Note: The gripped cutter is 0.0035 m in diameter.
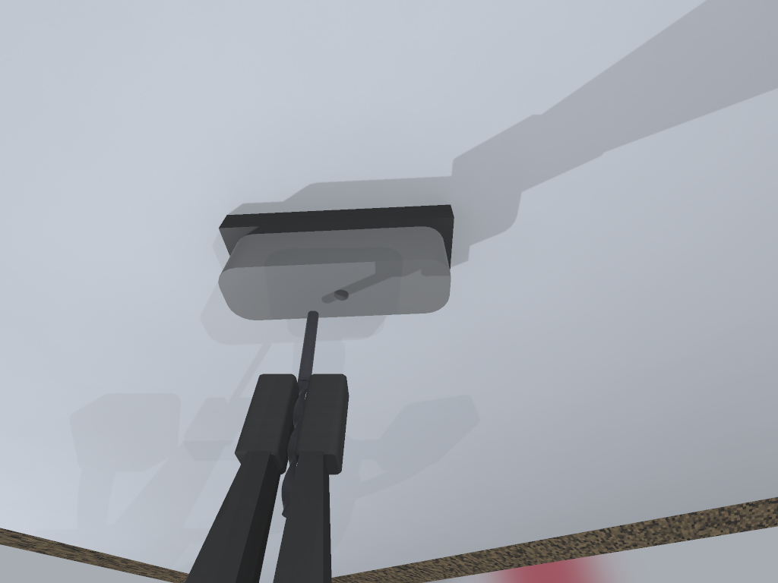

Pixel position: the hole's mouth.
x=341, y=295
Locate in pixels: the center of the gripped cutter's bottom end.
x=313, y=313
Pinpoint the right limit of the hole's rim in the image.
x=348, y=296
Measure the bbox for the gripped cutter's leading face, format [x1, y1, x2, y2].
[307, 309, 319, 317]
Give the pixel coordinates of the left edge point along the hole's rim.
x=334, y=294
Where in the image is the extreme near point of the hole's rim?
x=342, y=290
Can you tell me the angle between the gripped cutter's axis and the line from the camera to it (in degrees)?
45 degrees
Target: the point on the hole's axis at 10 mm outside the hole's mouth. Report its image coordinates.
x=338, y=318
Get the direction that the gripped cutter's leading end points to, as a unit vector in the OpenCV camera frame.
[-0.06, -0.65, 0.76]
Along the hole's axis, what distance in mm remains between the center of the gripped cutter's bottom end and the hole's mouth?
4.2 mm
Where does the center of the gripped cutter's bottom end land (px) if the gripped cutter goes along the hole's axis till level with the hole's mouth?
x=315, y=304
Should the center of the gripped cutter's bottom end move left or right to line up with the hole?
Right
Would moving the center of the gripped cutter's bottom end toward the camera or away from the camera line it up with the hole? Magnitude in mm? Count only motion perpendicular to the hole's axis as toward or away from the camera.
Toward, 5.6 mm
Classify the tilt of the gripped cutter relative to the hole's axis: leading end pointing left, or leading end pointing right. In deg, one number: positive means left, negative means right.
3
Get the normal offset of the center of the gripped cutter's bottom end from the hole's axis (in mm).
9.5 mm
